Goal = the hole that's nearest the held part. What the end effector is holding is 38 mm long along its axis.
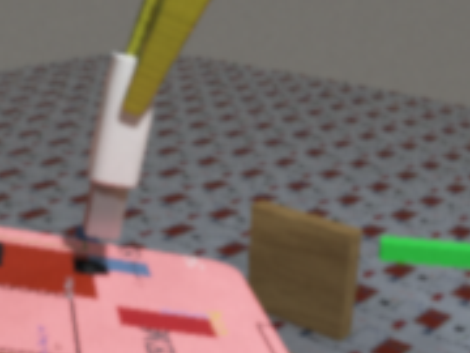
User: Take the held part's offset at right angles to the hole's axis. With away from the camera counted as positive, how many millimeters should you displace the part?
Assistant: -3 mm

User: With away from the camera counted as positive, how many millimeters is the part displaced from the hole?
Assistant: 3 mm

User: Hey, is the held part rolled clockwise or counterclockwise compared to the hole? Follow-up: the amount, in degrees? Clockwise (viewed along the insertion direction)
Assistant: Hard to tell from this view: somewhere between 27 degrees clockwise and 6 degrees counterclockwise. I'd look again from closer, or from another side.

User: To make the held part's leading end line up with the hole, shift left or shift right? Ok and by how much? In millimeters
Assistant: left, 1 mm

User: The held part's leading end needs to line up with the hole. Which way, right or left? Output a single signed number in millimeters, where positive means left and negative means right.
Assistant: +1

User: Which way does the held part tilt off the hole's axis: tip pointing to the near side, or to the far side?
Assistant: near side

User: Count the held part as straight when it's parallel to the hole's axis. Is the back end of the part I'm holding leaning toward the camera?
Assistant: No.

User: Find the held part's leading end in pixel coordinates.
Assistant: [100, 233]

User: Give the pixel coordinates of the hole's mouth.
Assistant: [90, 267]

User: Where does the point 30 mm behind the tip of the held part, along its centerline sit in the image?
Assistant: [128, 96]

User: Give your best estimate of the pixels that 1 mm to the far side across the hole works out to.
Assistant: 1.8

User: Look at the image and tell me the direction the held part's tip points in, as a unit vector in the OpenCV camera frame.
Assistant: [-0.21, 0.93, 0.29]

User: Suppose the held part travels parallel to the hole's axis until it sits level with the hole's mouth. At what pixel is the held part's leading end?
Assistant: [94, 262]

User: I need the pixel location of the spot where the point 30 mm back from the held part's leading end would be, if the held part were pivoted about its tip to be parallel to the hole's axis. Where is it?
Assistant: [130, 97]
